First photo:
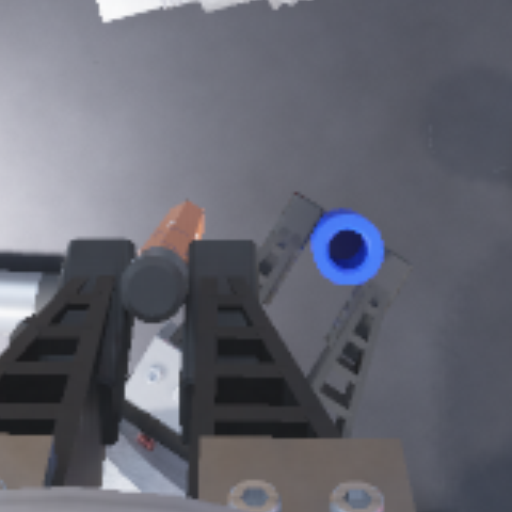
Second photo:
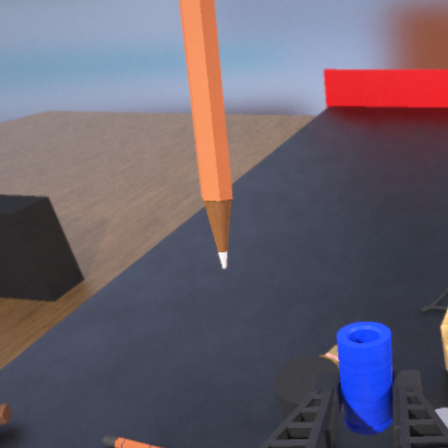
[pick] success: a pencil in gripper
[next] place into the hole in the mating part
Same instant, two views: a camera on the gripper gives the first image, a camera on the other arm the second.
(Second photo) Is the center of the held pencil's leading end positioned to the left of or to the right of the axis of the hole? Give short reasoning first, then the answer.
Leading end at (224, 267), hole at (363, 333)
Gap along the axis ≈ 26.1 mm
Pushed straight in, it lands at (239, 354)
Its miss has a component of 125.7 px to the left
Scale that way ≈ 3.47 px/mm
Offset = 125.7 / 3.47 = 36.2 mm
Answer: Left
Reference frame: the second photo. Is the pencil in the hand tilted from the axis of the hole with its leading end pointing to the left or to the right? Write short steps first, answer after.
Leading end at (224, 267)
50 mm back along its center line: (202, 57)
If it were straight, that would be at (188, 57)
The difference has a component of 14.7 px to the right
At about 4.71 px/mm, that's 14.7 / 4.71 = 3.1 mm
Its tail end leans asin(3.1 / 50) = 4° that way, so its leading end points to the left
Answer: Left
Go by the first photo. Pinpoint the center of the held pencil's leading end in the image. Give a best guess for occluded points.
(190, 212)
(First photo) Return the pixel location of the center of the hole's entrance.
(348, 249)
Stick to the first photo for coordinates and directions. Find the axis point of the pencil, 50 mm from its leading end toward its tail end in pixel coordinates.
(179, 234)
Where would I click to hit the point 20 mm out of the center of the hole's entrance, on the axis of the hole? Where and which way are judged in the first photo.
(352, 257)
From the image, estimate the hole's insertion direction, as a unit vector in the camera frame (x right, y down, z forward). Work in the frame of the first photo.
[0.11, 0.12, 0.99]
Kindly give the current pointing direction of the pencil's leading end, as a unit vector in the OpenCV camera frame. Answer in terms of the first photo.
[0.05, 0.09, 0.99]
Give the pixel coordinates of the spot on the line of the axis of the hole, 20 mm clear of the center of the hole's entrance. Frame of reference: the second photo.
(360, 272)
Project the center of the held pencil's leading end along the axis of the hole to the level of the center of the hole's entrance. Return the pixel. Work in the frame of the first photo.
(200, 207)
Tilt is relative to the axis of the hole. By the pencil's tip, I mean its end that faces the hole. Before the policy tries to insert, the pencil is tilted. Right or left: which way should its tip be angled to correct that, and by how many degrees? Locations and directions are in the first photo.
Right, 3 degrees
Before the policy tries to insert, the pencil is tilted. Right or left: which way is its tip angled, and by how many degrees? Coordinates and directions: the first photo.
Left, 3 degrees
